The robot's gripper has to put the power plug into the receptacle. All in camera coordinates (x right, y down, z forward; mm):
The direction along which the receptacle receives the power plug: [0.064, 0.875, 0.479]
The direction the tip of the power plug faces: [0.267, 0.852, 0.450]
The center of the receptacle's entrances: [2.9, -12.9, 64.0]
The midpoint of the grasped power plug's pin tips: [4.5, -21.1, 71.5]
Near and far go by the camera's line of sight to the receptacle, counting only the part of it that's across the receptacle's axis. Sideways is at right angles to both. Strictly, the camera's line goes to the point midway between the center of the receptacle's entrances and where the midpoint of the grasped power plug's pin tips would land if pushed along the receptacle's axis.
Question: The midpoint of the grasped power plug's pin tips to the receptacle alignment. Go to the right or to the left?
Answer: Left
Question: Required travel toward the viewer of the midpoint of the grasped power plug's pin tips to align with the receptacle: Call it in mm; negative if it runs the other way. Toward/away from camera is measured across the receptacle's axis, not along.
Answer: 11
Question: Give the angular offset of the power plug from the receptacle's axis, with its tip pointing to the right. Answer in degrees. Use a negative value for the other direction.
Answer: 12
